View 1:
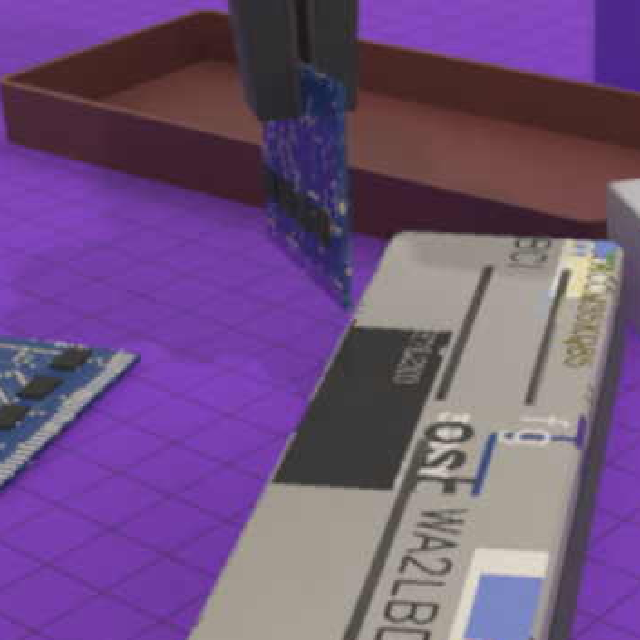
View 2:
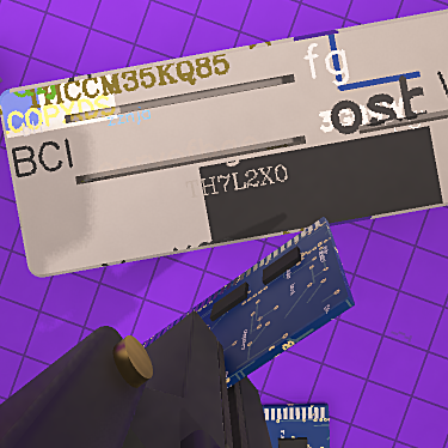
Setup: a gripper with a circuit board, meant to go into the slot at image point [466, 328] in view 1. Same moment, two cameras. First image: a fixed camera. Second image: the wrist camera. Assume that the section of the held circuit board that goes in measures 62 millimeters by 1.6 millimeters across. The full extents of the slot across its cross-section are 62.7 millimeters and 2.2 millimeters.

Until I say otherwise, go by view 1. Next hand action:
Tilt the circuit board's back end 10° toward the camera, pivoting on its leading end. Turn it 28° clockwise, as seen from its back end. Shift the circuit board 31.0 mm right and 4.5 mm toward the camera. Then slide it straight in.
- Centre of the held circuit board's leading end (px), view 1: (306,271)
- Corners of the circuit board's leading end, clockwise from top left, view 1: (268,239), (275,239), (350,309), (341,309)
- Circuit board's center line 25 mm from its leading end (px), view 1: (301,144)
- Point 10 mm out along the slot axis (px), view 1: (465,281)
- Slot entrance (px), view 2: (190,160)
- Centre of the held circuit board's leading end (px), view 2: (222,291)
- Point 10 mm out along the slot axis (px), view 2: (189,166)
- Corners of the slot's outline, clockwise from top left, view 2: (77,176), (302,135), (304,143), (78,184)
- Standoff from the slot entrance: 11.6 mm
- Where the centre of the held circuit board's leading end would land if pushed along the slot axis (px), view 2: (220,272)
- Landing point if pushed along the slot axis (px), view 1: (310,325)
